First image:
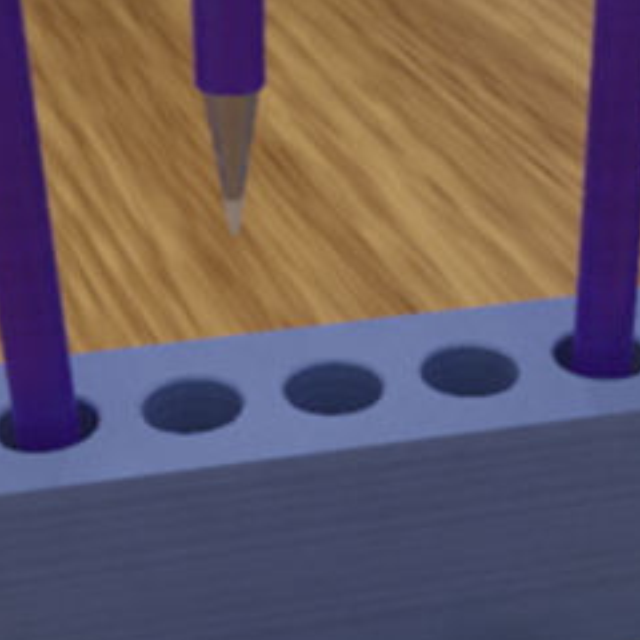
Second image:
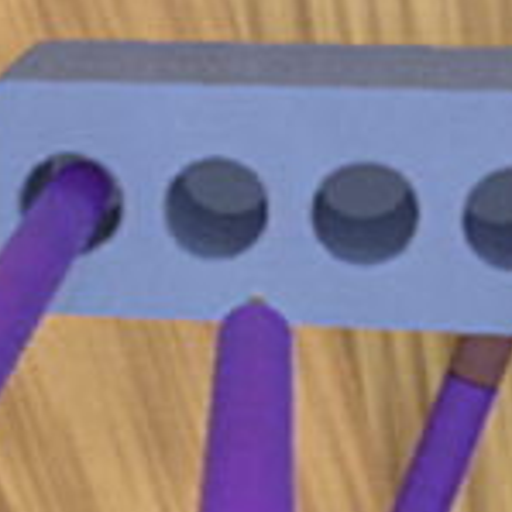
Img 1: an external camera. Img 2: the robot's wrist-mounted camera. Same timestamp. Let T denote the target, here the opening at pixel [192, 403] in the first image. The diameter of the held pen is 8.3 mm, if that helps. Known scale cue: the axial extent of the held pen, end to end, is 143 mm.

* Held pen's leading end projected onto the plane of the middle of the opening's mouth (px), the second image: (265, 245)
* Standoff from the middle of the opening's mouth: 26.6 mm
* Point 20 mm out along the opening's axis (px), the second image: (204, 243)
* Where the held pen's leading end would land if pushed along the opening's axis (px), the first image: (246, 415)
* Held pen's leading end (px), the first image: (234, 232)
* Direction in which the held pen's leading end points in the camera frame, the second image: [0.17, -0.26, 0.95]
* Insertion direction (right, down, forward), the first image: [0.00, 0.84, 0.54]
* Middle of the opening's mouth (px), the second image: (215, 210)
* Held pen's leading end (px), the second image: (256, 294)
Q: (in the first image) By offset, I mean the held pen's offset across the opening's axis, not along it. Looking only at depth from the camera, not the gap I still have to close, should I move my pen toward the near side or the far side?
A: Toward the far side.
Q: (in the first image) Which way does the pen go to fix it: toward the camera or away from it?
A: Away from the camera, 3.9 mm.
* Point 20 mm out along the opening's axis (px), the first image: (180, 269)
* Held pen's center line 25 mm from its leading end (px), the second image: (253, 354)
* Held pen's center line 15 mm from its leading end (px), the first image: (231, 117)
